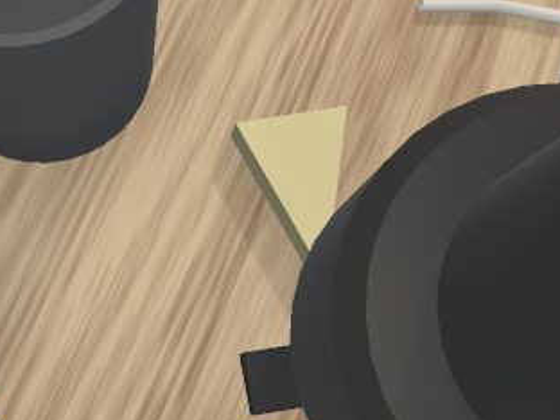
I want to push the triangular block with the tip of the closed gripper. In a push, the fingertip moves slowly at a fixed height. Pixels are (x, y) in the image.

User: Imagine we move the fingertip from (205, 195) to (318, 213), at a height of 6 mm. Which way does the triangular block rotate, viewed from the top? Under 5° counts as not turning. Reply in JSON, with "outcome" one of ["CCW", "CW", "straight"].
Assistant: {"outcome": "CCW"}
